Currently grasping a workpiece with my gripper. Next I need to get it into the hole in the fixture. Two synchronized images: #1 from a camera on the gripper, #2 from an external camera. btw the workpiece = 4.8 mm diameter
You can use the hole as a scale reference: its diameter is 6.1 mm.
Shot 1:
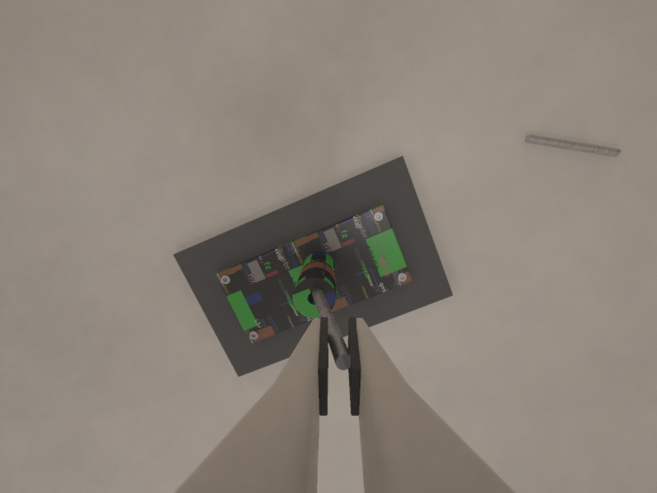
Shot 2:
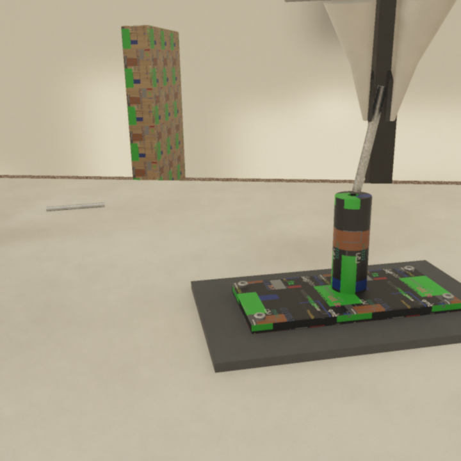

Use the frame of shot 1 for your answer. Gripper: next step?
Swing the workpiece's tail end 10° left, pivoting on its leading end. Shift the workpiece 1 mm left and 3 mm farther from the camera. Then push it straight in.
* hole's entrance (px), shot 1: (314, 298)
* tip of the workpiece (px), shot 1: (317, 293)
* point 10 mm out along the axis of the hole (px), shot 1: (312, 307)
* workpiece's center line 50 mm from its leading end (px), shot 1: (340, 351)
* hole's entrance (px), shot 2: (353, 194)
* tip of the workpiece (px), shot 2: (356, 191)
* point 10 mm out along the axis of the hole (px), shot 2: (354, 176)
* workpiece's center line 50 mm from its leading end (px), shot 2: (379, 97)
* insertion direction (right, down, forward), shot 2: [0.02, 0.95, 0.30]
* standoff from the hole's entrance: 1 mm
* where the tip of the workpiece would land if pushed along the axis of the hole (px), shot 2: (356, 193)
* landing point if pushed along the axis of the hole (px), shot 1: (317, 292)
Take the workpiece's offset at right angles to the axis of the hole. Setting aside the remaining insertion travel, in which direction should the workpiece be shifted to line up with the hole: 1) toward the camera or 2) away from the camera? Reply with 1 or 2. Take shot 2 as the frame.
1
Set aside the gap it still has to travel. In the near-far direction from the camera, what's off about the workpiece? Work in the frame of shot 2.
It's too far from the camera.
